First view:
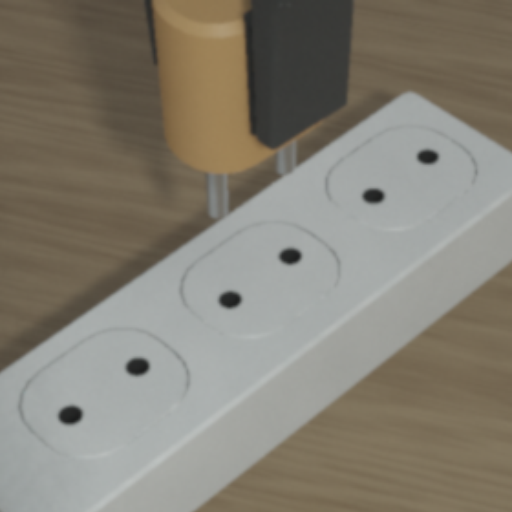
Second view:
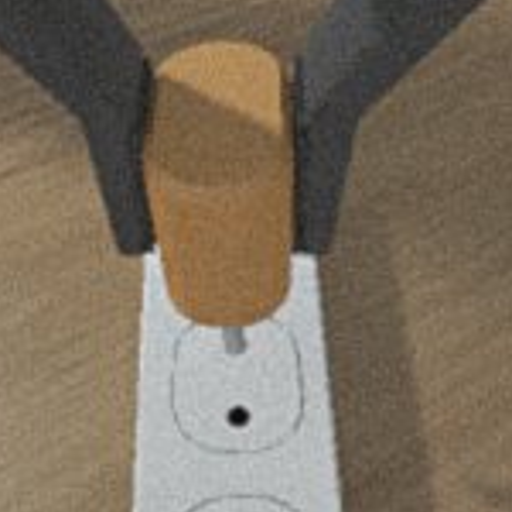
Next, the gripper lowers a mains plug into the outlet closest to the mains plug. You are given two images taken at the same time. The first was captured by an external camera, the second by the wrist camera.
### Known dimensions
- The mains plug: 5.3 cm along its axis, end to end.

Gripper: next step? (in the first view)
Twist the mains plug 2° anticlockwise, as seen from its tail end. Shift the mains plug 0.9 mm to the right and 0.8 mm away from the viewer. Then push it straight in.
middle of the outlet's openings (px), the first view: [260, 277]
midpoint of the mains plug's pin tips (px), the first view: [251, 190]
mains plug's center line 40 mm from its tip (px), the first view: [247, 32]
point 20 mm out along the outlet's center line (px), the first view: [257, 212]
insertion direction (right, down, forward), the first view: [0.04, 0.55, 0.83]
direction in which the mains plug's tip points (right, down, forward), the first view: [0.01, 0.53, 0.85]
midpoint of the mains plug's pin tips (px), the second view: [235, 307]
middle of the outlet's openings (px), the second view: [237, 379]
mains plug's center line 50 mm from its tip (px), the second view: [219, 122]
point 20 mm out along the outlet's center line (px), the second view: [235, 332]
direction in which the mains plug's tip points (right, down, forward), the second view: [0.03, 0.68, 0.73]
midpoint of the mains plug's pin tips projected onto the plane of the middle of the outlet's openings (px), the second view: [237, 375]
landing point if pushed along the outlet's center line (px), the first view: [256, 280]
